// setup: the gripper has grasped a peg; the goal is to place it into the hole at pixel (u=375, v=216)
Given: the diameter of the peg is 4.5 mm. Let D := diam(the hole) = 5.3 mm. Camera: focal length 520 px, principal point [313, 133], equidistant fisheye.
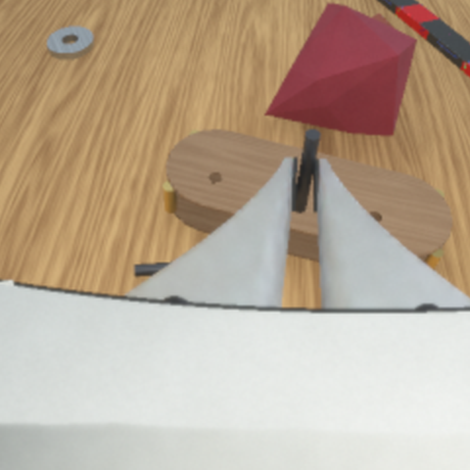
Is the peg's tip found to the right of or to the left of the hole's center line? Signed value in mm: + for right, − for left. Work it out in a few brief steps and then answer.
Tip at [299, 207], hole at [375, 216]
Gap along the axis ≈ 8.8 mm
Pushed straight in, it lands at [296, 223]
Its miss has a component of 73.2 px left
Scale that way ≈ 2.79 px/mm
Offset = 73.2 / 2.79 = 26.2 mm
Answer: -26.2
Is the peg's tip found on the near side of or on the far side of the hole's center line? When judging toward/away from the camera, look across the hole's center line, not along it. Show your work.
Tip at [299, 207], hole at [375, 216]
Gap along the axis ≈ 8.8 mm
Pushed straight in, it lands at [296, 223]
Its miss has a component of 30.0 px to the near side
Scale that way ≈ 2.17 px/mm
Offset = 30.0 / 2.17 = 13.8 mm
Answer: near side
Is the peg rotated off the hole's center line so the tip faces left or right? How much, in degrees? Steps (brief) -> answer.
Tip at [299, 207]
30 mm back along its center line: [310, 146]
If it were straight, that would be at [314, 145]
The difference has a component of 2.5 px left
At about 3.36 px/mm, that's 2.5 / 3.36 = 0.7 mm
Its top leans asin(0.7 / 30) = 1° that way, so its tip points right
Answer: right, 1 degree
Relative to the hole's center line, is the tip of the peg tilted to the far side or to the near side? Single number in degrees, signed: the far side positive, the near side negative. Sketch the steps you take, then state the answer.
If it were straight, the peg would be seen about 39° from end-on
It's seen about 38° from end-on
Its top leans 39 - 38 = 1° to the near side, so its tip points to the far side
Answer: 1
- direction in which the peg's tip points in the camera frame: [-0.13, 0.71, 0.69]
